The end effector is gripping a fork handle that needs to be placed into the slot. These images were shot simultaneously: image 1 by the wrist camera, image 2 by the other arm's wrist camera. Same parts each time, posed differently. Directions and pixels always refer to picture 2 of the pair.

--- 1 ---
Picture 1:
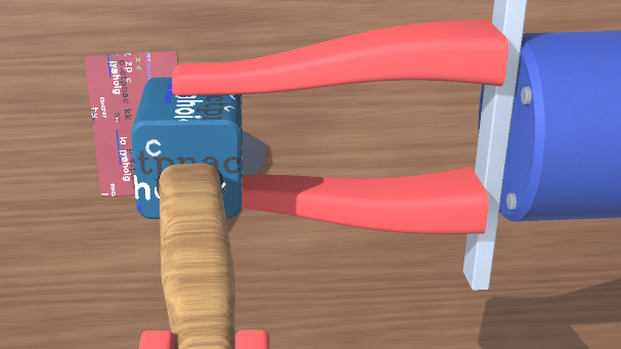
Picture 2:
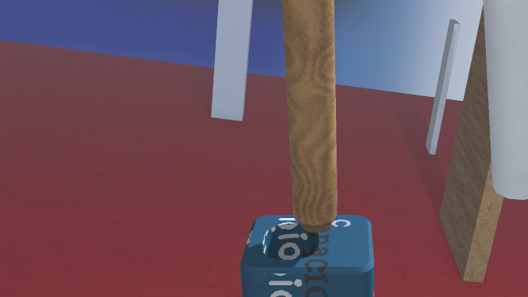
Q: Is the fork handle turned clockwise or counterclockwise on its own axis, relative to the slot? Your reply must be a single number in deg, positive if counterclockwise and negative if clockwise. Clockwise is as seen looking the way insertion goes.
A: -0.2

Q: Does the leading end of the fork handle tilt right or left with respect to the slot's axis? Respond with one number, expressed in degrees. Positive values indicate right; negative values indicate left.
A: +0.8

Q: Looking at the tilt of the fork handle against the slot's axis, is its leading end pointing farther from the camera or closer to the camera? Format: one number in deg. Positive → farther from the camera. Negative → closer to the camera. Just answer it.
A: +5.5

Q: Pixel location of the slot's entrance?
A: (291, 240)

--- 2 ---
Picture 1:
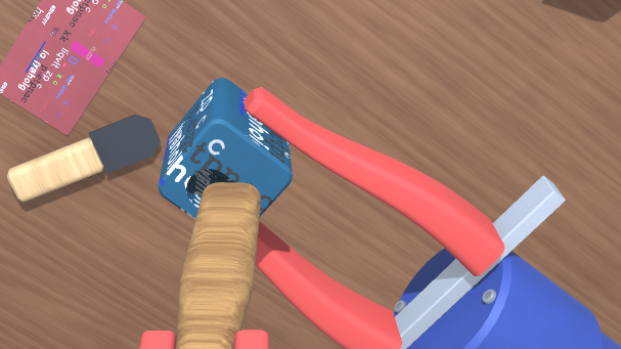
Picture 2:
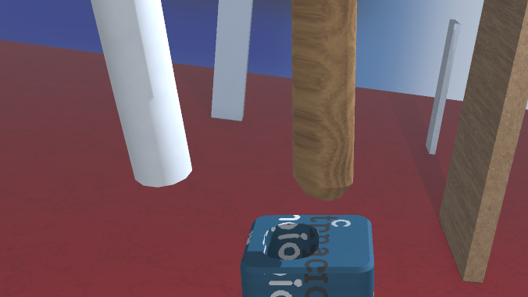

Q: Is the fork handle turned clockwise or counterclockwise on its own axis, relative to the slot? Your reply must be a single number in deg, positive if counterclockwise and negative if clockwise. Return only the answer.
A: +39.1

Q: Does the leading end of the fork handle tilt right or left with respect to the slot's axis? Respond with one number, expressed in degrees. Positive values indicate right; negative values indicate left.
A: -1.4

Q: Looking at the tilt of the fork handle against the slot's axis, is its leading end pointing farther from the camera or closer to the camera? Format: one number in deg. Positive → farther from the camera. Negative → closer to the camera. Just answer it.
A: -4.5

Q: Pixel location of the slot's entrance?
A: (291, 240)

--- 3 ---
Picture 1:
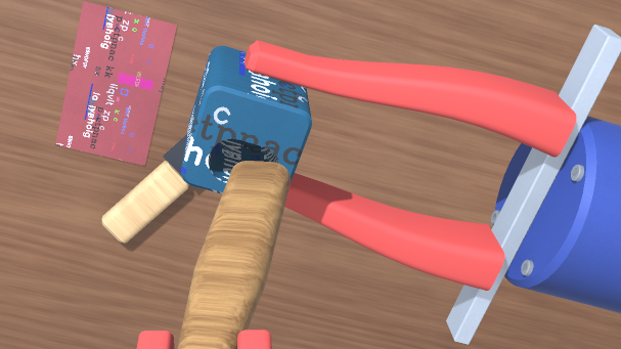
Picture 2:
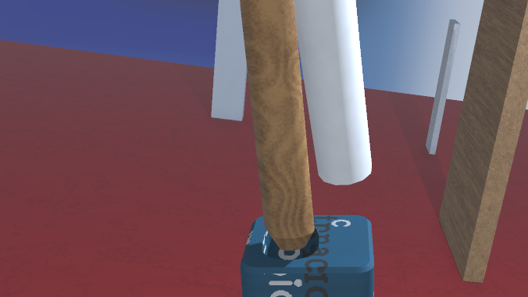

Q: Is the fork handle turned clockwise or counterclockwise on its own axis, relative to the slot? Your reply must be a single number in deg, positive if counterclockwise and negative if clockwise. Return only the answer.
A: +18.0

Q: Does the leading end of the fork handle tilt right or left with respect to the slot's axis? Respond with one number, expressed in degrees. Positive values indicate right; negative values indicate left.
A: +3.3

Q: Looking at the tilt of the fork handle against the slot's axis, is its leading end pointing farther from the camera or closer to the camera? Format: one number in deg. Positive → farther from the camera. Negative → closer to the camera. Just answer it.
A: -8.0

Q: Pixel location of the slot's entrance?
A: (291, 240)

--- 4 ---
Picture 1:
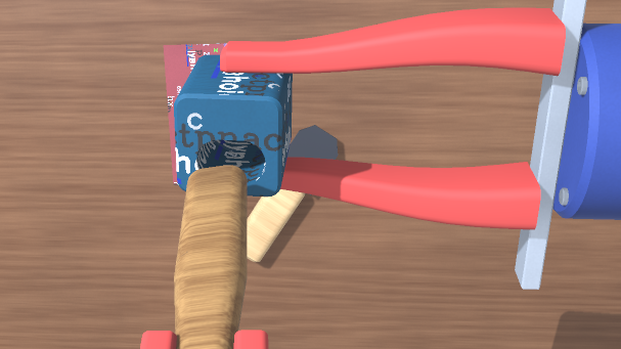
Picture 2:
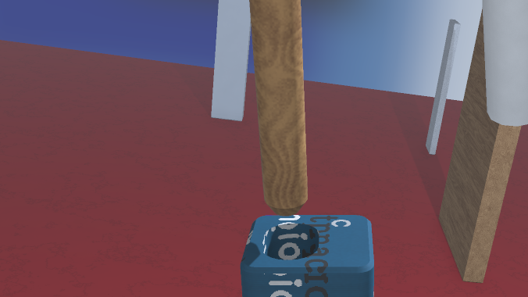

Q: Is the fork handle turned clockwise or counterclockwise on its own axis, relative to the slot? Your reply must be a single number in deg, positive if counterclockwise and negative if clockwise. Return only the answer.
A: +8.5

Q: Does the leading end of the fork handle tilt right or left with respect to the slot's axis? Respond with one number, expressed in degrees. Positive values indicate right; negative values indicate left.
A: +0.8

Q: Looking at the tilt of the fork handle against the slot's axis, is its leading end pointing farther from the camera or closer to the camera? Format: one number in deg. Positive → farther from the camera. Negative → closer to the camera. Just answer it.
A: +6.9

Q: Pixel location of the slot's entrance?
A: (291, 240)
